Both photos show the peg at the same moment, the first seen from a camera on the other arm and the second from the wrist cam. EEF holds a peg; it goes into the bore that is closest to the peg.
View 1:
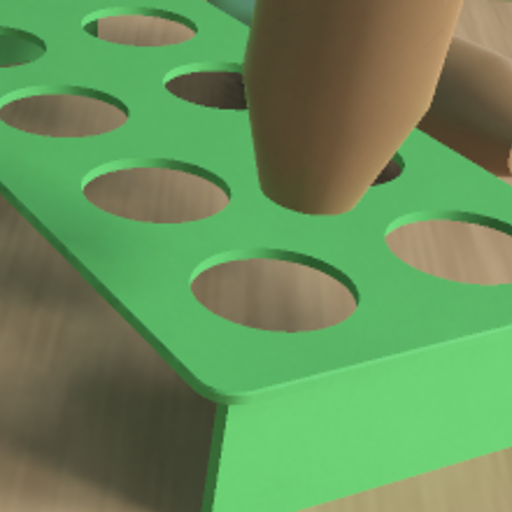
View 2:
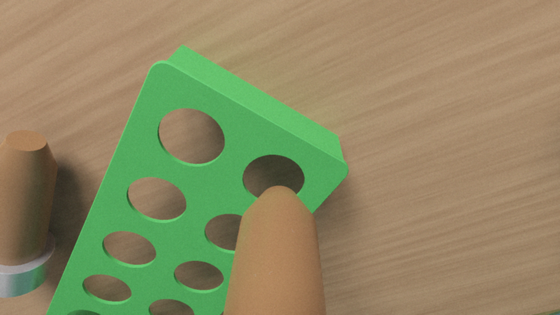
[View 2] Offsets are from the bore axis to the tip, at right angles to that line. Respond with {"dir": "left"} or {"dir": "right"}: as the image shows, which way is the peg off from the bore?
{"dir": "right"}

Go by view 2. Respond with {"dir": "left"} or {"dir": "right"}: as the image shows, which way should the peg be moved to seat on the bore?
{"dir": "left"}

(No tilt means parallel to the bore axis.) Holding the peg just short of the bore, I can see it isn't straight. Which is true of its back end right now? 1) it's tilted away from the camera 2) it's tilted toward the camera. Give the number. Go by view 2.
2

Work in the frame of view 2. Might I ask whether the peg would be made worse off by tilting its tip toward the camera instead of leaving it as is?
No

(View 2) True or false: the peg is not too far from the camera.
True

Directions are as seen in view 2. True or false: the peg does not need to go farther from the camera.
False

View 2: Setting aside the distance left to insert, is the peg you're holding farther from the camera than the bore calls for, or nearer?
Nearer
